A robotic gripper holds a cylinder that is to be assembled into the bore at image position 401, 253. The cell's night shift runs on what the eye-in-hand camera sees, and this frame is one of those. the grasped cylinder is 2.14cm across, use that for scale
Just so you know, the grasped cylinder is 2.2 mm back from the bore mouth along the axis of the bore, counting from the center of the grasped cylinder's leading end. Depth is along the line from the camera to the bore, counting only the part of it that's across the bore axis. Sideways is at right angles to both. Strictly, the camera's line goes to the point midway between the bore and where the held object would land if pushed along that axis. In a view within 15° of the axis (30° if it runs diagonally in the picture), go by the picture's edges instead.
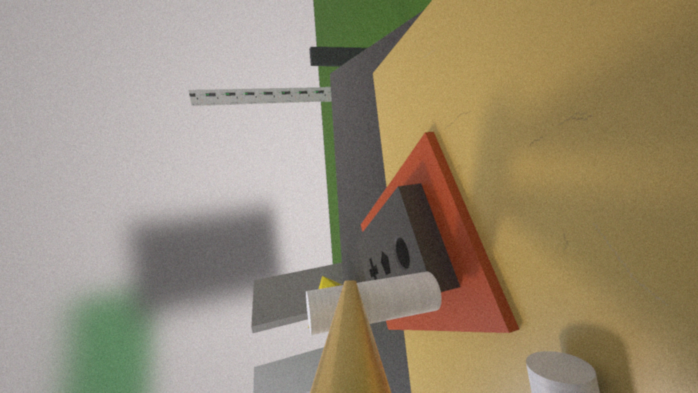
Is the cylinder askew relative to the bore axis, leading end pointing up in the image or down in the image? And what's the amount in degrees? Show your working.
Leading end at (430, 290)
50 mm back along its center line: (347, 305)
If it were straight, that would be at (348, 311)
The difference has a component of 6.0 px up in the image
At about 2.02 px/mm, that's 6.0 / 2.02 = 3.0 mm
Its rear end leans asin(3.0 / 50) = 3° that way, so its leading end points down in the image
So: Down, 3 deg

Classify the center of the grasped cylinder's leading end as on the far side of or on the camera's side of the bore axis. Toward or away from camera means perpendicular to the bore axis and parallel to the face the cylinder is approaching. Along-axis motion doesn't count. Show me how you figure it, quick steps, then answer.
Leading end at (430, 290), bore at (401, 253)
Gap along the axis ≈ 2.2 mm
Pushed straight in, it lands at (434, 289)
Its miss has a component of 21.3 px towards the camera
Scale that way ≈ 0.69 px/mm
Offset = 21.3 / 0.69 = 30.9 mm
So: Camera's side

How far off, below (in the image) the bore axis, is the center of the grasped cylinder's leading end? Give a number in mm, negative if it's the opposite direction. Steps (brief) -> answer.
Leading end at (430, 290), bore at (401, 253)
Gap along the axis ≈ 2.2 mm
Pushed straight in, it lands at (434, 289)
Its miss has a component of 42.6 px down in the image
Scale that way ≈ 1.62 px/mm
Offset = 42.6 / 1.62 = 26.3 mm
So: +26.3
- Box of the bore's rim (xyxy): [394, 237, 409, 269]
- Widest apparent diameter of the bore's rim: 32 px
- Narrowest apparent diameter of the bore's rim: 13 px
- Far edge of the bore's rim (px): (395, 255)
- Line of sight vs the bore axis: 66 deg
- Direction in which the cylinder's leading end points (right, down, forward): [0.97, -0.08, 0.24]
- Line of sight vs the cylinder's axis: 63 deg
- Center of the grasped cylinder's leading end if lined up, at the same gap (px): (398, 253)
